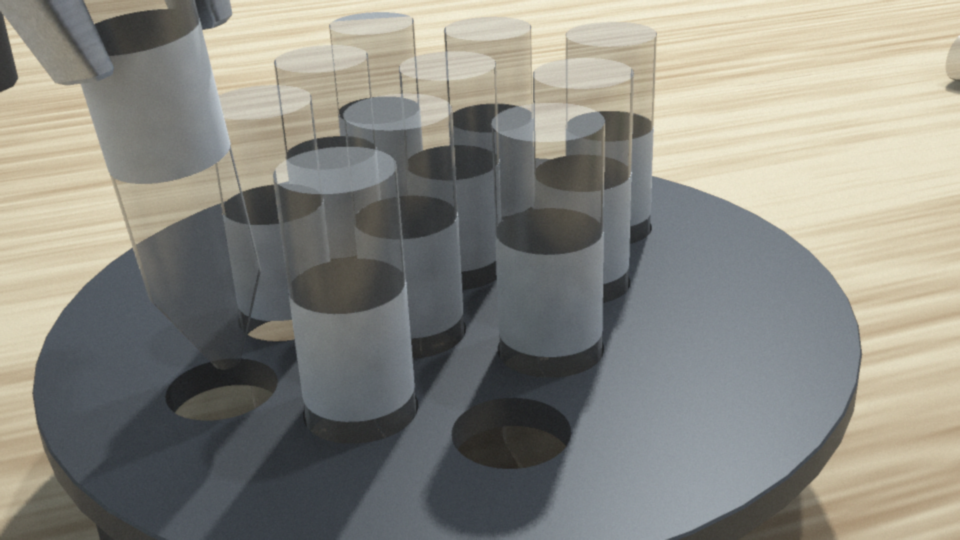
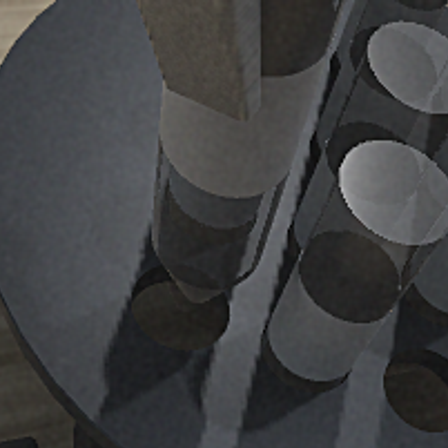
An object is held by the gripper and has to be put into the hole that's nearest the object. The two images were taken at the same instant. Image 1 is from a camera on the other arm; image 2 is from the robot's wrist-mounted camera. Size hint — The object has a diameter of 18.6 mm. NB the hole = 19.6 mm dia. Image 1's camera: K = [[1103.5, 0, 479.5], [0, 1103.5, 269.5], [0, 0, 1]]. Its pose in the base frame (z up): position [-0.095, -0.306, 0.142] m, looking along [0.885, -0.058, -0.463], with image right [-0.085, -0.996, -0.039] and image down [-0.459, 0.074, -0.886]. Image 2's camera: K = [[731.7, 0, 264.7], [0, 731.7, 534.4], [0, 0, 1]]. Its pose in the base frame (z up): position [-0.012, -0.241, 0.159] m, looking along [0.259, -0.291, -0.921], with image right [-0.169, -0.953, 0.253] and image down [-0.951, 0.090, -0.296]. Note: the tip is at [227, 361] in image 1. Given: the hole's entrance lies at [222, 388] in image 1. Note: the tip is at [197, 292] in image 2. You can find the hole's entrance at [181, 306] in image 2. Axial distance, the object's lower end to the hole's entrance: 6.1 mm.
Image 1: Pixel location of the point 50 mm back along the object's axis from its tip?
[152, 93]
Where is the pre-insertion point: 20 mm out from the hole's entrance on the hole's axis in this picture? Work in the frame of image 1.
[204, 288]
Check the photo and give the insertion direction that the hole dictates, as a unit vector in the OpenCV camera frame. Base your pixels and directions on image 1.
[0.04, 0.89, 0.46]
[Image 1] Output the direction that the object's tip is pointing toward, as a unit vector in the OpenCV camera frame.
[0.10, 0.84, 0.53]
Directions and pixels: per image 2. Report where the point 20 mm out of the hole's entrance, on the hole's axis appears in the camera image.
[198, 237]
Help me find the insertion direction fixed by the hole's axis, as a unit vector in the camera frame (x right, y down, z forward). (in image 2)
[-0.25, 0.30, 0.92]
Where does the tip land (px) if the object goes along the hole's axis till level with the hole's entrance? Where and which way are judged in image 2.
[191, 310]
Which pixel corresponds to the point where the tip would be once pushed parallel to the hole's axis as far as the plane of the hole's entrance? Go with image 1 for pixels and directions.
[232, 390]
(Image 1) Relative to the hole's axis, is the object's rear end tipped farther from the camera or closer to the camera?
Closer
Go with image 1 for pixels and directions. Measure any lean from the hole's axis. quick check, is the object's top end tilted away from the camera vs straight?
no
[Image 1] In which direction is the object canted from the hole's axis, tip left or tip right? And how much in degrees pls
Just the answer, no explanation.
Right, 5°
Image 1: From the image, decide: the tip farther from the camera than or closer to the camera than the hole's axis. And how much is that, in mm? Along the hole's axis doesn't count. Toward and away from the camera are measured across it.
Closer, 1.4 mm
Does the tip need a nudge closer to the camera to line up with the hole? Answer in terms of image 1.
No
